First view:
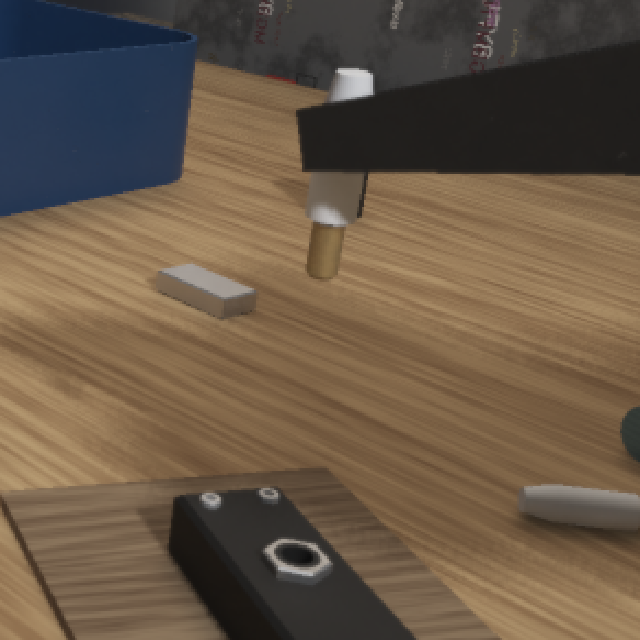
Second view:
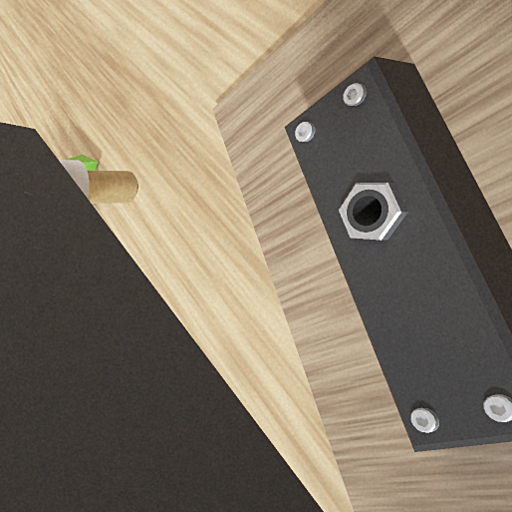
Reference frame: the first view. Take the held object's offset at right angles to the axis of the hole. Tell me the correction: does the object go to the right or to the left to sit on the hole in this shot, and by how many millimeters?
To the right, 4.0 millimeters
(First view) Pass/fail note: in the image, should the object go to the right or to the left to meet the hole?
To the right
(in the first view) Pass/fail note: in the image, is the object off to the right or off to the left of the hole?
Off to the left
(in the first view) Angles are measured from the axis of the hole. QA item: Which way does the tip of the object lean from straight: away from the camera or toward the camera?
The tip leans 2° away from the camera.
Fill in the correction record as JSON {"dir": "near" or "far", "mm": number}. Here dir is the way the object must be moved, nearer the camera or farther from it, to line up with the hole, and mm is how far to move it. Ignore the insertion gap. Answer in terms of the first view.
{"dir": "near", "mm": 2.7}
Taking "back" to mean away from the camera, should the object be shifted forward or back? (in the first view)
forward
